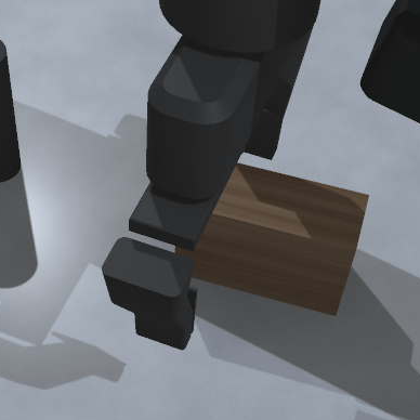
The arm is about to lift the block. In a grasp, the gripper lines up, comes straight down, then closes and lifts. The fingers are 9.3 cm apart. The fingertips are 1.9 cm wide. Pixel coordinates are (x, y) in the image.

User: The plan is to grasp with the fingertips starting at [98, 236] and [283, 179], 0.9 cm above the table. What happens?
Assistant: It slips out as the fingers close.
